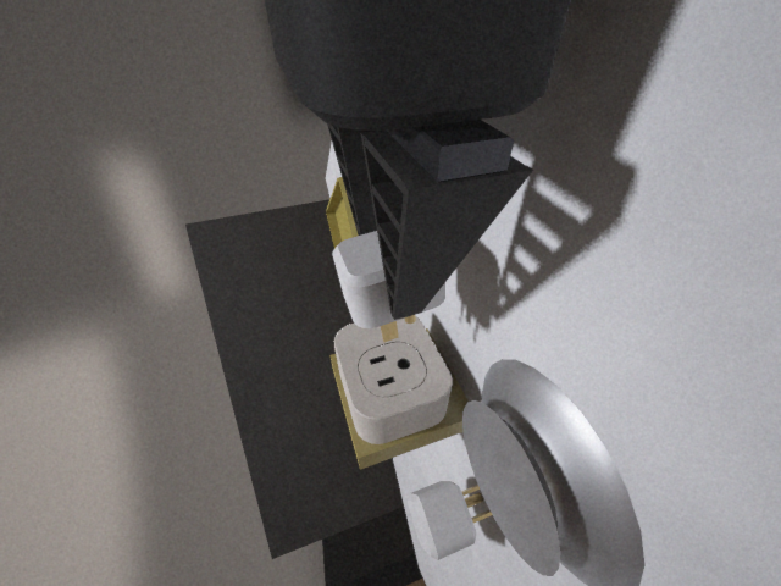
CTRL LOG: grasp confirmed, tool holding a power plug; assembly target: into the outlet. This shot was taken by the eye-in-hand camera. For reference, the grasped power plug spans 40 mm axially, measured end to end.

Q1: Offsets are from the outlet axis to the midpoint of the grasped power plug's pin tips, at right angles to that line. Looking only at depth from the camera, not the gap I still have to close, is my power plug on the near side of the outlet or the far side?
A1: It's on the far side.
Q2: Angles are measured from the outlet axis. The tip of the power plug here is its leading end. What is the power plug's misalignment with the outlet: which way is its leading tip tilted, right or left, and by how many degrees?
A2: Right, 6 degrees
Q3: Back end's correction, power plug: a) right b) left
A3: a
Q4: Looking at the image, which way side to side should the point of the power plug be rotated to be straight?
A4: Left
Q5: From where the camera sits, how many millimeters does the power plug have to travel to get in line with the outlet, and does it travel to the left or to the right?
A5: 2.4 mm, to the left
